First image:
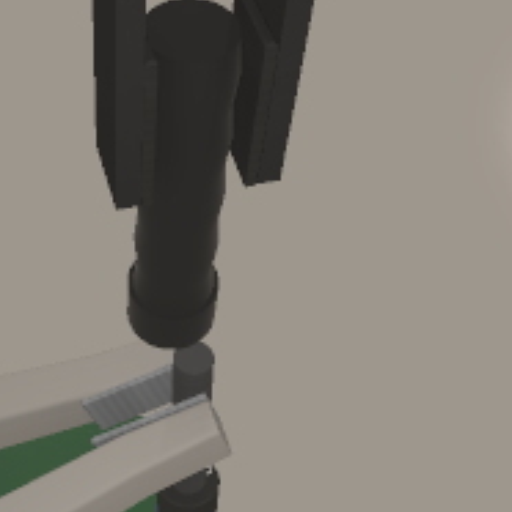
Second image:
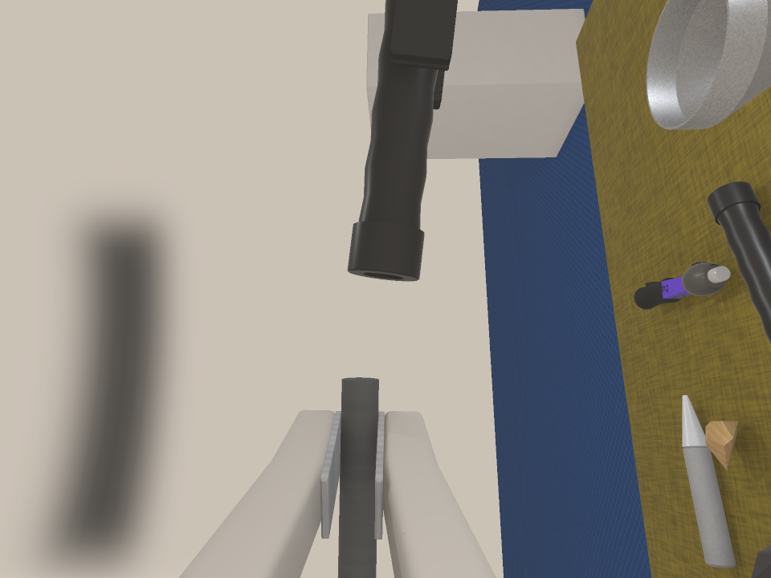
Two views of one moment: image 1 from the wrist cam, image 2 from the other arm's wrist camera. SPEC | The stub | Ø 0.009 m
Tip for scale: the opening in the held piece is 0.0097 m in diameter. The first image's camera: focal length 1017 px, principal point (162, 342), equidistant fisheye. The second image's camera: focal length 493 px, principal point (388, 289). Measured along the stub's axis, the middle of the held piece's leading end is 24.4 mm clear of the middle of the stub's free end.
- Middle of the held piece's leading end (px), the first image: (170, 312)
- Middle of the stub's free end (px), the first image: (193, 357)
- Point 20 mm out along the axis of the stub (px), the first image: (196, 299)
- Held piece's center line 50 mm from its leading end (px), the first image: (183, 138)
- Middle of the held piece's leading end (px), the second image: (383, 276)
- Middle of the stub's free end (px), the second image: (360, 379)
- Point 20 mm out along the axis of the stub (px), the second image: (361, 296)
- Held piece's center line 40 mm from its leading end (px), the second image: (403, 109)
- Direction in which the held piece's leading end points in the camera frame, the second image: [-0.12, 0.99, -0.08]
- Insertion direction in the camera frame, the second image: [-0.01, 1.00, -0.08]
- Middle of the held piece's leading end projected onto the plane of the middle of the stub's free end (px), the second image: (381, 382)
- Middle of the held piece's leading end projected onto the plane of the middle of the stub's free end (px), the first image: (170, 383)
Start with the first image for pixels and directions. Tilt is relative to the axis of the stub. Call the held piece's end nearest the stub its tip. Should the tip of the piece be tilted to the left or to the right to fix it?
The tip should be tilted to the right.
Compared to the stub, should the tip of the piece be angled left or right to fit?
Right.
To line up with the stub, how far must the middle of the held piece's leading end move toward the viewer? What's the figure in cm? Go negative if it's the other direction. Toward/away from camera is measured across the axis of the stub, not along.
-0.70
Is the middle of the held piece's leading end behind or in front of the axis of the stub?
In front
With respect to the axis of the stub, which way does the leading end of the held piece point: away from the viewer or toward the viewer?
Away
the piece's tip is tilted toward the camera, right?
no
